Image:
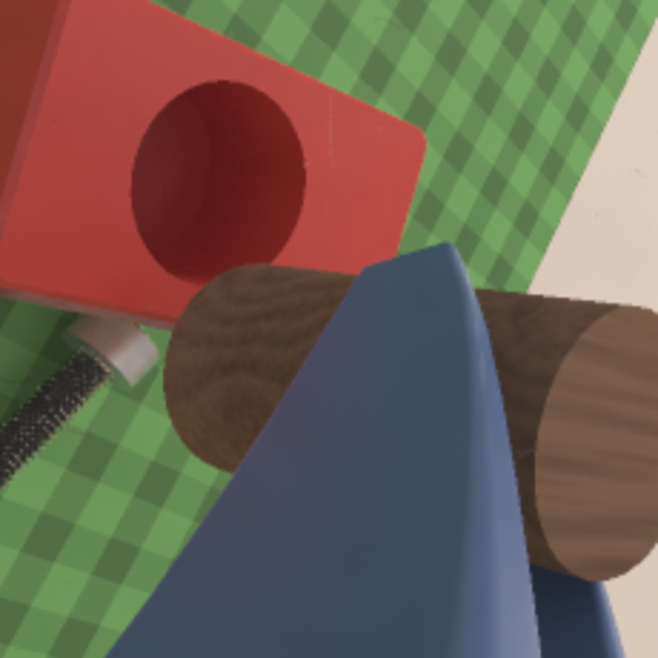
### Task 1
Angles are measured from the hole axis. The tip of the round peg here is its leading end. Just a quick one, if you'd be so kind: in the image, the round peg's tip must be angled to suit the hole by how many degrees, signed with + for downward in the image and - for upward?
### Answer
-5.7°
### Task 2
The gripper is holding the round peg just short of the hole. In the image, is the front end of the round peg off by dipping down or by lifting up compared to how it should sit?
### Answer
down
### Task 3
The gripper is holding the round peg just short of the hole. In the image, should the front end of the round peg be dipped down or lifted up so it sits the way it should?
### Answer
up
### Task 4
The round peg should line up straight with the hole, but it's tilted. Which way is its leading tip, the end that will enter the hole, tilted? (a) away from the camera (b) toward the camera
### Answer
a
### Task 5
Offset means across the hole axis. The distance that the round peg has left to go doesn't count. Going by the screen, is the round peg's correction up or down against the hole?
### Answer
The correction is up on the screen.
